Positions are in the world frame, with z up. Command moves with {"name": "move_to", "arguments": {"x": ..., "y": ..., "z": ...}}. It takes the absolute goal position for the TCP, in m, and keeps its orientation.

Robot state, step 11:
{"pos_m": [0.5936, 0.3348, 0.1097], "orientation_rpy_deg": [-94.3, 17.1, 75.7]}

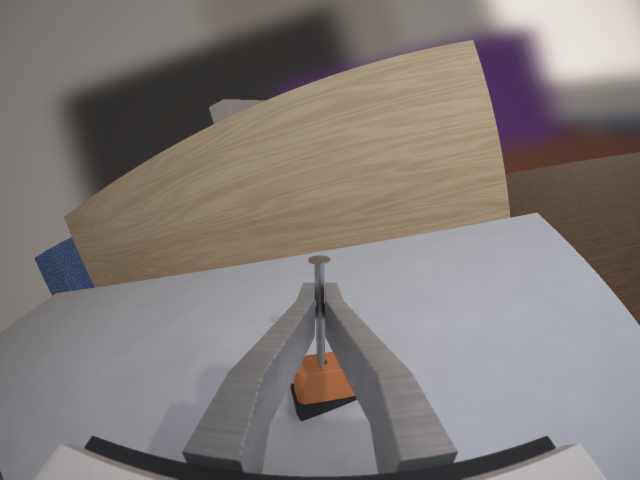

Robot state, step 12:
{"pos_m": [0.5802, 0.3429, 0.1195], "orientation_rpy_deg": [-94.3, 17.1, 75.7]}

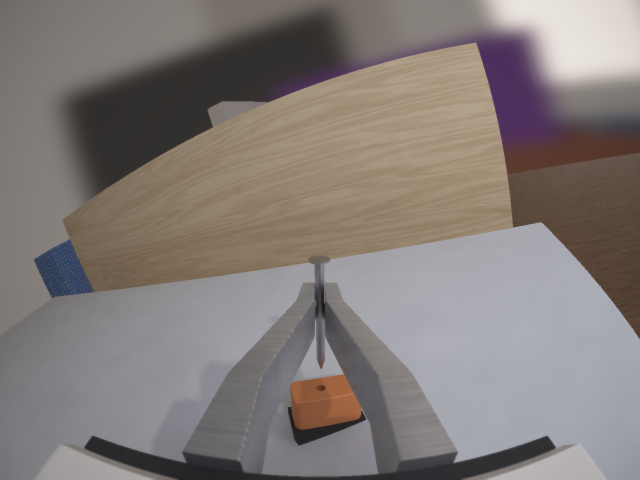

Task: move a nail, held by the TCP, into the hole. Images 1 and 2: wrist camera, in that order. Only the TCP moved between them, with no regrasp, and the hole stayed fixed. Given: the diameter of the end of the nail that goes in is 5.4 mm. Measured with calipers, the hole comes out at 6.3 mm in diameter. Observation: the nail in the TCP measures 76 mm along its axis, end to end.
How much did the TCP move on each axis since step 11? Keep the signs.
[-0.0134, 0.0081, 0.0098]
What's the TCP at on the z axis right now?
0.1195 m
